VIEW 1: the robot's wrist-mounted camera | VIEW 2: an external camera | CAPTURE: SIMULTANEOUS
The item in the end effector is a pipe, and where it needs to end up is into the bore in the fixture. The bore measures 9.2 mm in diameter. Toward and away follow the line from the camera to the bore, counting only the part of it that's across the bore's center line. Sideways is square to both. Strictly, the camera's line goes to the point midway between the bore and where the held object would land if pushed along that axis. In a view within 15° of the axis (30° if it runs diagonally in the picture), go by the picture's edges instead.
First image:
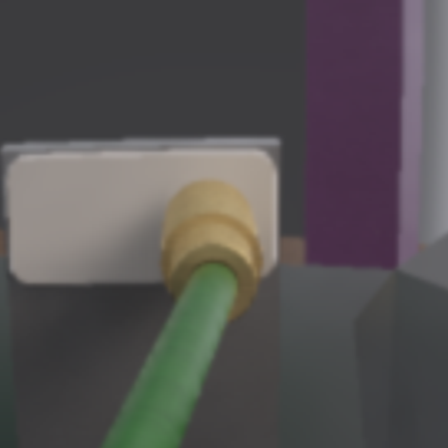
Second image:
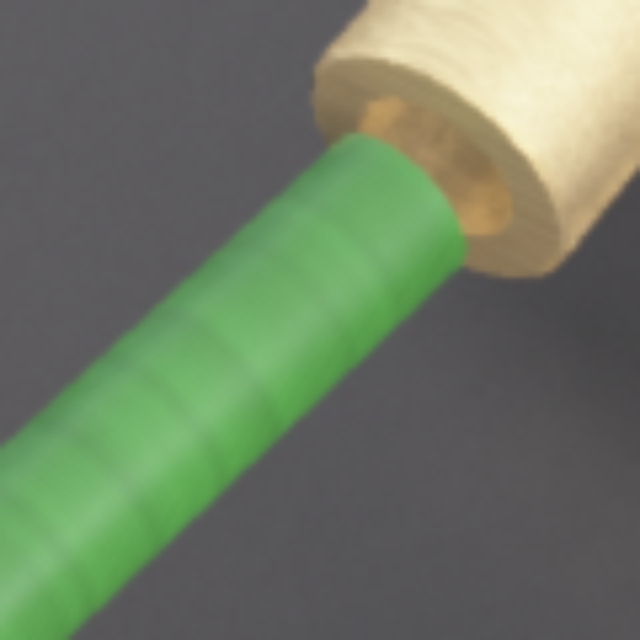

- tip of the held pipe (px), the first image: [213, 286]
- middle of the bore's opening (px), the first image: [213, 284]
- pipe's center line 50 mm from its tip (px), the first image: [173, 374]
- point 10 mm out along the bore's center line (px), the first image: [214, 298]
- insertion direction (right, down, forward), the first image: [-0.02, -0.42, 0.91]
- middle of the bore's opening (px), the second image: [435, 167]
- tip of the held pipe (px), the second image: [401, 202]
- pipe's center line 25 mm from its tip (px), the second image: [42, 535]
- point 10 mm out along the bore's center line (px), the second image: [319, 306]
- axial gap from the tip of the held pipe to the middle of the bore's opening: 2.8 mm
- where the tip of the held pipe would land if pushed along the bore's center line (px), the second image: [433, 163]
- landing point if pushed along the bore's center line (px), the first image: [212, 283]
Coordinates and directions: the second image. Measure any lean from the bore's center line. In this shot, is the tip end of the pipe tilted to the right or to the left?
It's tilted to the right.
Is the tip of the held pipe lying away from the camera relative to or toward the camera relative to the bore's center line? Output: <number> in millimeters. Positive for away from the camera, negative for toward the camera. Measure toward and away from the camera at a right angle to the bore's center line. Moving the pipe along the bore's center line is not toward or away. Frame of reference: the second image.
-0.2
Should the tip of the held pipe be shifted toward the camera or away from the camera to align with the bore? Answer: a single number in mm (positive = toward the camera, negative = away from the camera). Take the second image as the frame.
-0.2
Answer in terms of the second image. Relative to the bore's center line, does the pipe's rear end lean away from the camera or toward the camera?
away
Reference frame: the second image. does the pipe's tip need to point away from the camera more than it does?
yes
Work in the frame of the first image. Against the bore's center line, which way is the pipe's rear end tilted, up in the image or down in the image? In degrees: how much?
down, 1 degree
